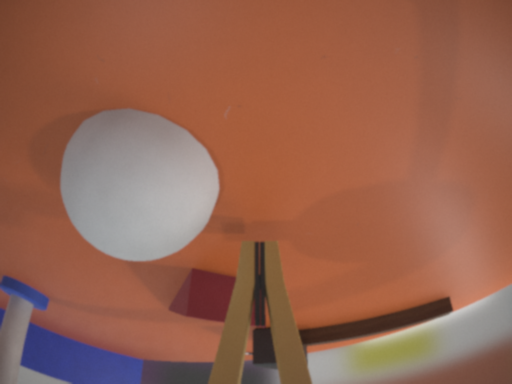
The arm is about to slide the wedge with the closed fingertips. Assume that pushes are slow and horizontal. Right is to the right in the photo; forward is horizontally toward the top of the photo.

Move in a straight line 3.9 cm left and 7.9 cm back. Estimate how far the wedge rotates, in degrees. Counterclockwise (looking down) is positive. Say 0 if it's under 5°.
16

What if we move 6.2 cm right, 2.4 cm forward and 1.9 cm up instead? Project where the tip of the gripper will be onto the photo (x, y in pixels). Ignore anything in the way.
[411, 253]

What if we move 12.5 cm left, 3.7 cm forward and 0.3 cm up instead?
[15, 200]

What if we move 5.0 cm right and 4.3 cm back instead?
[336, 279]

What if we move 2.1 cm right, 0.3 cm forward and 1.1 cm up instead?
[306, 265]
